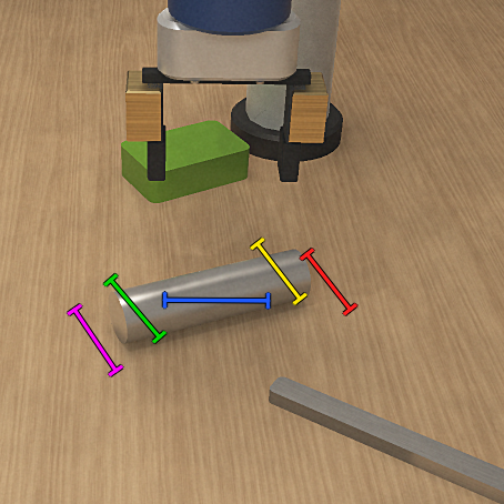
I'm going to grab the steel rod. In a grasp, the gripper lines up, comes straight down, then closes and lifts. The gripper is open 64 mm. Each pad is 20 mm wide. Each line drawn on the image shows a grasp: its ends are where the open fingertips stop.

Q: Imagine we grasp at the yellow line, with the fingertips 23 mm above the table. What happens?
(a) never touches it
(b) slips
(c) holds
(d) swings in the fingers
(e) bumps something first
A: b
